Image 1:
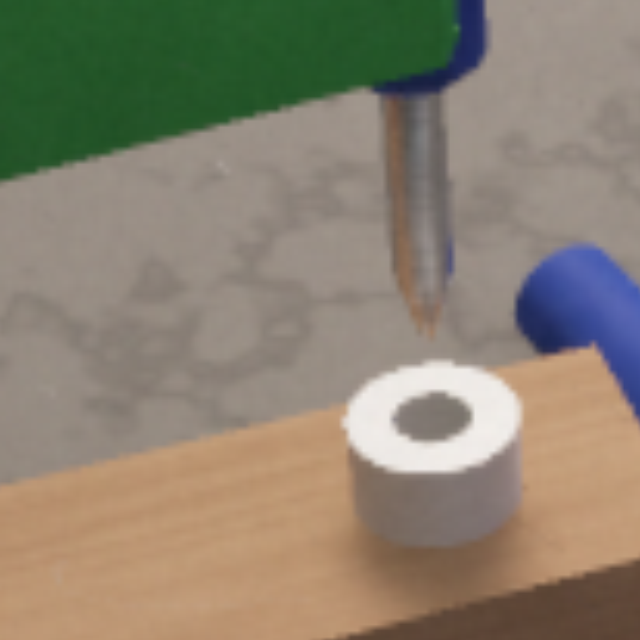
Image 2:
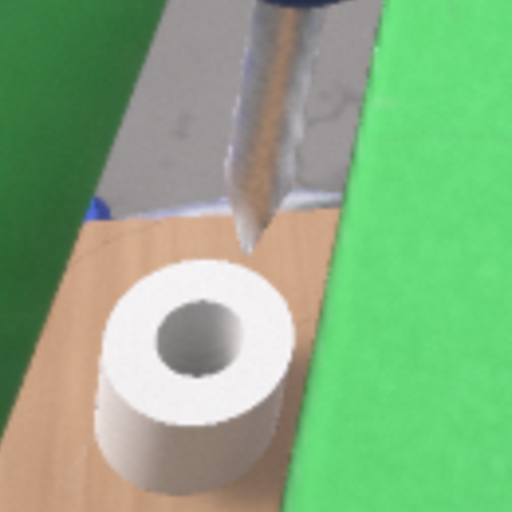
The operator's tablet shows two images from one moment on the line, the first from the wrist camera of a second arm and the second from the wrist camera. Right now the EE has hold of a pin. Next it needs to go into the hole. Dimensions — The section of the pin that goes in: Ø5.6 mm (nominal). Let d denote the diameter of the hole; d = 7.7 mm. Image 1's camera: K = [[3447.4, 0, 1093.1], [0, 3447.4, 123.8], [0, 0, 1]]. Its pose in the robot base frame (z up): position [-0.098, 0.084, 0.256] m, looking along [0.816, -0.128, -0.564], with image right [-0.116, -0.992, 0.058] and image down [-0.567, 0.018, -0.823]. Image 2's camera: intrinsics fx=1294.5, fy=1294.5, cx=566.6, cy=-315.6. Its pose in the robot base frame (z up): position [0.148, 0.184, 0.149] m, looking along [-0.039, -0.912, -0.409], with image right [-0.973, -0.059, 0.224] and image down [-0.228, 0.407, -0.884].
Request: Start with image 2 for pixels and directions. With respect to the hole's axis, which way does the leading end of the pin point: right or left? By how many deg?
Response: 0°

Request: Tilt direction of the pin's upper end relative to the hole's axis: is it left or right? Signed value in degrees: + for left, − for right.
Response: 0

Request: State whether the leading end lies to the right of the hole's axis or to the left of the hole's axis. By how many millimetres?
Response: 3 mm right

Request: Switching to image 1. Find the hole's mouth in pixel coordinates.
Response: (433,417)

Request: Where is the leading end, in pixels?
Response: (427,339)

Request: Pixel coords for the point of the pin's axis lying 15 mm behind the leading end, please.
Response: (418,209)

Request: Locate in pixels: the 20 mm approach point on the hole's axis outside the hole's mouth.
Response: (422,249)

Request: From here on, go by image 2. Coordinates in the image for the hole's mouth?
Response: (200,337)

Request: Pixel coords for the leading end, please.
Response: (246,250)

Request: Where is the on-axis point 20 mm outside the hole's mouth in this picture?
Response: (226,172)

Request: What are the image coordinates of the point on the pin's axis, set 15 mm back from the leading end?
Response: (269,119)

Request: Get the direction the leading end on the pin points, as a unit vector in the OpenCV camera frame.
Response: [-0.22, 0.88, 0.41]

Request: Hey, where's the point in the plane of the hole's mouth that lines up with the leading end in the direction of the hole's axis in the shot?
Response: (230,342)

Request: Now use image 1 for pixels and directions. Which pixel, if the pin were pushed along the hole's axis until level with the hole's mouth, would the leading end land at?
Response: (433,435)
